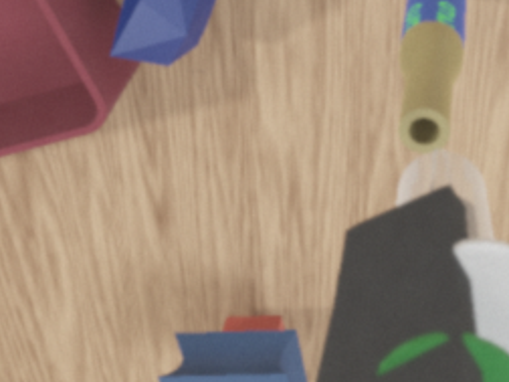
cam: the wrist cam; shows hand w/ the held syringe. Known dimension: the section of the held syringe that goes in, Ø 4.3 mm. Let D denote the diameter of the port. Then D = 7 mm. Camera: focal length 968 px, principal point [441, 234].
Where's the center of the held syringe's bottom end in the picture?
[440, 156]

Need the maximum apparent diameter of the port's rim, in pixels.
32

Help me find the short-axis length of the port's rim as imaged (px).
27

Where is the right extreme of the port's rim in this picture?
[440, 132]

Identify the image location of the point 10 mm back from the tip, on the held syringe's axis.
[440, 170]

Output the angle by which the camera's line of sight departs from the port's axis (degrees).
31

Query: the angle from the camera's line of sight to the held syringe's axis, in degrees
17

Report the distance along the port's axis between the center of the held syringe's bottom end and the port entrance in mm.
9.9 mm

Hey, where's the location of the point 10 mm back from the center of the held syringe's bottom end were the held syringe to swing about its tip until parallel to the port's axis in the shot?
[438, 182]

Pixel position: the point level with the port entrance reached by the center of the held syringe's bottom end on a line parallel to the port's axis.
[442, 131]

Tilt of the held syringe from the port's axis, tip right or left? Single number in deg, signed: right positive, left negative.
-2

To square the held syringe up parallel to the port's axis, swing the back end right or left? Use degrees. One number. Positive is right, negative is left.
-2

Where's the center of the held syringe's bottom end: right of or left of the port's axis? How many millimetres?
3.9 mm right

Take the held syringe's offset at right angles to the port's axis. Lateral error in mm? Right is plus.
3.9 mm

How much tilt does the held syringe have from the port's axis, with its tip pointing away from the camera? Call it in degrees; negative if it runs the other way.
15

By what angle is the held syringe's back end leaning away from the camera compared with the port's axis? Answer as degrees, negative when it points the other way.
-15
